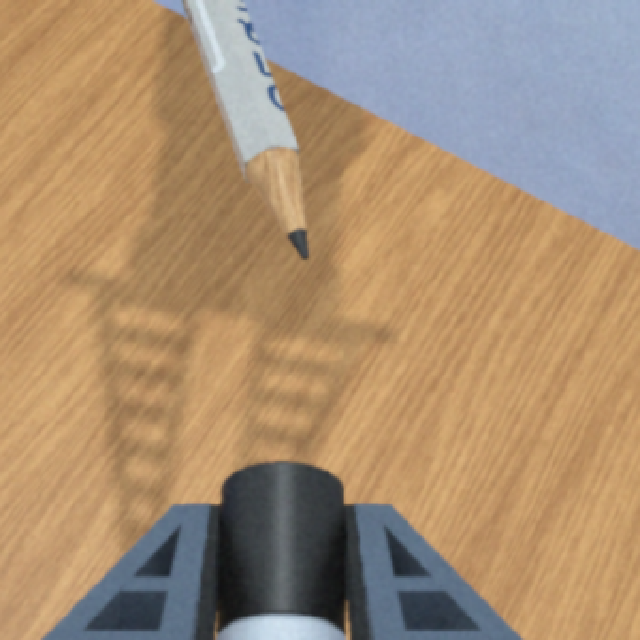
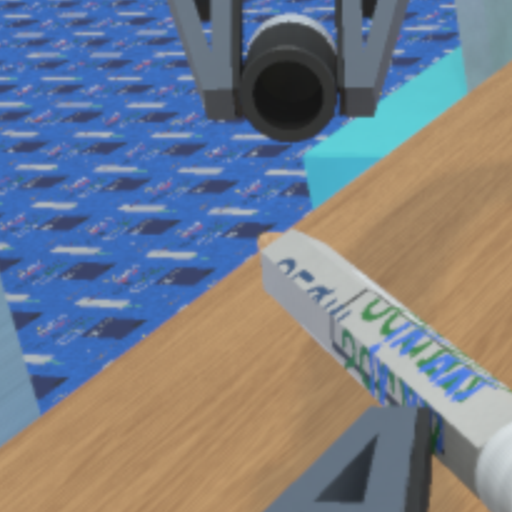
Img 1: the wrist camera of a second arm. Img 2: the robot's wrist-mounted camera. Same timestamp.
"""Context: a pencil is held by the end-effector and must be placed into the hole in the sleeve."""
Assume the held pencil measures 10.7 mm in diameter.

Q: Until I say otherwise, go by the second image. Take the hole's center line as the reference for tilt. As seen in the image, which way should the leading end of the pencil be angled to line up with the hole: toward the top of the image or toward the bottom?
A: top
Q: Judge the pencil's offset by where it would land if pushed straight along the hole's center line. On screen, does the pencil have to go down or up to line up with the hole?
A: Up
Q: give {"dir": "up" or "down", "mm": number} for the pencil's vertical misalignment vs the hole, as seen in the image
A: {"dir": "down", "mm": 10}
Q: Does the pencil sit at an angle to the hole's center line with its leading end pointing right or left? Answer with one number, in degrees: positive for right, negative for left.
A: -18
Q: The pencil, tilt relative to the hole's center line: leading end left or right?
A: left
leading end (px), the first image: (305, 257)
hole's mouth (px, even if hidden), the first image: (282, 488)
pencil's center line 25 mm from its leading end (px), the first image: (260, 134)
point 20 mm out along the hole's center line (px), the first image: (283, 363)
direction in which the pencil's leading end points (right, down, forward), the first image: [0.30, 0.90, -0.33]
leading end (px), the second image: (260, 235)
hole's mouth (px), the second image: (288, 95)
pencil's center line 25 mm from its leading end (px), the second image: (307, 277)
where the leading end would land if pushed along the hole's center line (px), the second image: (271, 152)
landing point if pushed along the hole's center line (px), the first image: (306, 517)
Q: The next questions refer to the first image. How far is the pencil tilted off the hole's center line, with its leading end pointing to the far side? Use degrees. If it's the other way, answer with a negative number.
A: 5
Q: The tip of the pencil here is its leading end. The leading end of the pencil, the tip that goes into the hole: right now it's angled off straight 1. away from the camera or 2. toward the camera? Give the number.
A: 1
